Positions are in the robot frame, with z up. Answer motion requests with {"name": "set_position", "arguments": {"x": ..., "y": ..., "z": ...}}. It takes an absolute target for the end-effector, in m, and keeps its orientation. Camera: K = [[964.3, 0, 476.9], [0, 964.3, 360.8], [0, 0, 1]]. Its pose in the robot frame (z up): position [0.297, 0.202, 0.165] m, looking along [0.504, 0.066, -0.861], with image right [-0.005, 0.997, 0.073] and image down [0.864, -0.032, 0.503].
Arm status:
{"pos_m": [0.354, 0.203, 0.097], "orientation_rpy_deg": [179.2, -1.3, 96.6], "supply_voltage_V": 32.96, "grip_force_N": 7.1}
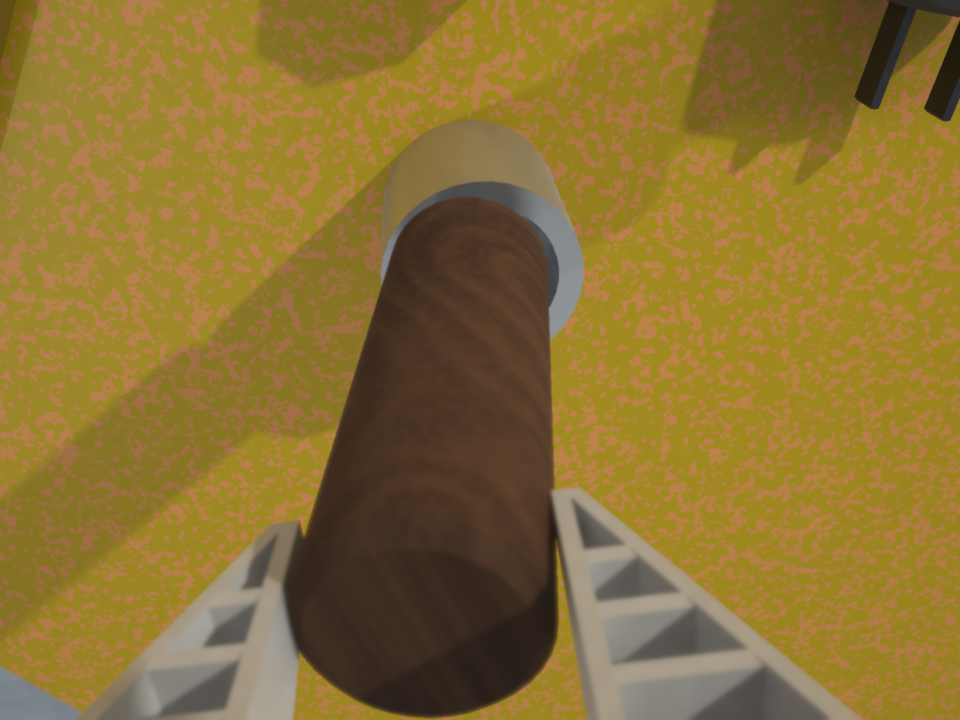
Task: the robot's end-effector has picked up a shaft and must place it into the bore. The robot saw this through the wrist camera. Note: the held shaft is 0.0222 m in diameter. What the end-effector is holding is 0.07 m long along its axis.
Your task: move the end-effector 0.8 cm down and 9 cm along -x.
{"name": "set_position", "arguments": {"x": 0.264, "y": 0.203, "z": 0.089}}
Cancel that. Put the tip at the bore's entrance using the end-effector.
{"name": "set_position", "arguments": {"x": 0.360, "y": 0.206, "z": 0.088}}
